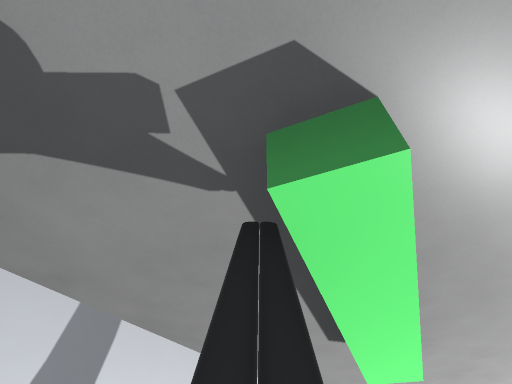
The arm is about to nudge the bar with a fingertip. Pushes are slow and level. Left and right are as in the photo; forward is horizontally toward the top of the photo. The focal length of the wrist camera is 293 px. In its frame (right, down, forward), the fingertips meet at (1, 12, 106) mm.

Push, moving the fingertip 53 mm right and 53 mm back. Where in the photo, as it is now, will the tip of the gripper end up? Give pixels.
(368, 298)

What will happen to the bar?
It slides, and turns clockwise by about 15° (seen from above).

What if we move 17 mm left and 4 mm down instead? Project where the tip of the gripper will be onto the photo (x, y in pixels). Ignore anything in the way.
(214, 216)
